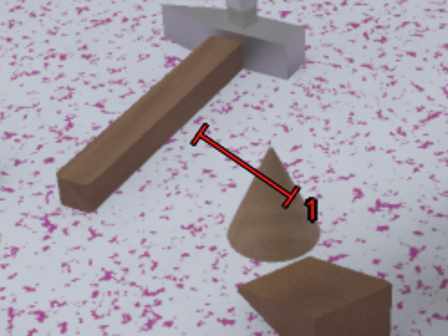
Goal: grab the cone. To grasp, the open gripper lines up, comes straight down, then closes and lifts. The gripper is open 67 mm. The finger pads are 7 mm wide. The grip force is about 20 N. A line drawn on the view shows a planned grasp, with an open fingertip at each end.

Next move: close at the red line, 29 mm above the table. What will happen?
It's held firmly, and lifts cleanly.
